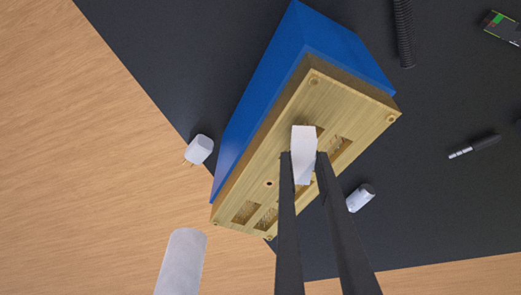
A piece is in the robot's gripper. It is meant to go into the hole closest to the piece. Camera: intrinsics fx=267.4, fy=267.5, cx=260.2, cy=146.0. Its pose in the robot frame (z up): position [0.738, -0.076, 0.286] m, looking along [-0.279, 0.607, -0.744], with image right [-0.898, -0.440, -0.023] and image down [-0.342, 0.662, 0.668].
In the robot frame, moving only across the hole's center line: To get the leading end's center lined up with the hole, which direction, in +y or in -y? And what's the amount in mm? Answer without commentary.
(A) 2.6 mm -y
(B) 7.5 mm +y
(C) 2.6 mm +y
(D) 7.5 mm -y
C

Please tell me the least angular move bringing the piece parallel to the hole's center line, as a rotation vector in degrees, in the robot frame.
[1, -3, 0]

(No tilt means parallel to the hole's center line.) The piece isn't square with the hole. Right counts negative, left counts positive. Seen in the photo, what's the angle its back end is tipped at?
3°

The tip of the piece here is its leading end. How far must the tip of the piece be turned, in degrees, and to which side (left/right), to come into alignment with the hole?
3 degrees, left

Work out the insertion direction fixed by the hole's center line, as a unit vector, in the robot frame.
[0.00, 0.00, -1.00]

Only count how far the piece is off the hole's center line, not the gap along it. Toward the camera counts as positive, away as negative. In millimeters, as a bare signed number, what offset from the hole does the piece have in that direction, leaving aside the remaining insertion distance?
3.4

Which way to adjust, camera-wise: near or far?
Far.

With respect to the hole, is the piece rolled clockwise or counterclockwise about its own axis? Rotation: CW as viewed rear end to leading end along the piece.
counterclockwise

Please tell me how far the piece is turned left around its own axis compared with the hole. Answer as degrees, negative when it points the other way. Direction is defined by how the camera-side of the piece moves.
26
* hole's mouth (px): (300, 144)
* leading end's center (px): (300, 148)
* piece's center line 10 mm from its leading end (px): (301, 158)
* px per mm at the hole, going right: 1.4
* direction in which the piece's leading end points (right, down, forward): [0.07, -0.66, 0.74]
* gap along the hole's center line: 7.3 mm
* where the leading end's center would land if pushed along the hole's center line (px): (299, 141)
